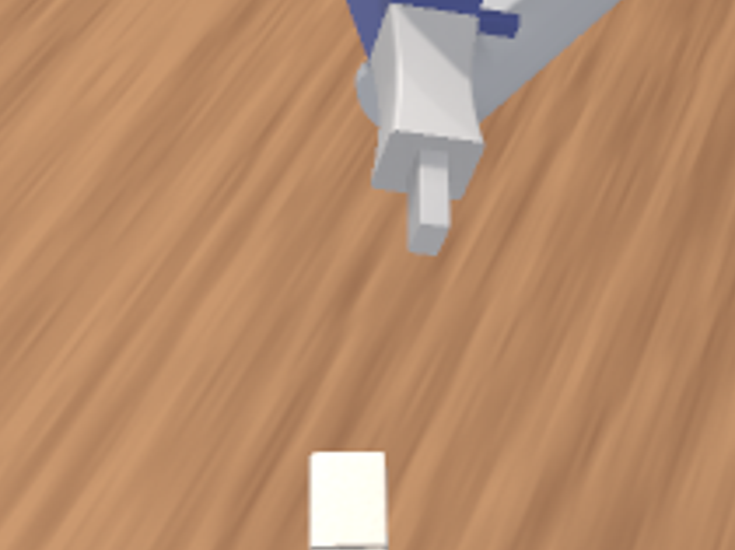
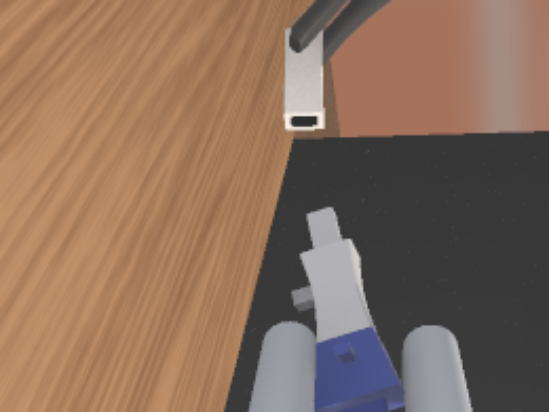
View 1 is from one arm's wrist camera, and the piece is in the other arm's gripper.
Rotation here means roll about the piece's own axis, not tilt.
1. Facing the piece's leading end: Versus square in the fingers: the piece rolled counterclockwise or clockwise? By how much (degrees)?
13.2° clockwise
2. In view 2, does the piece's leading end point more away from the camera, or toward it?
Away
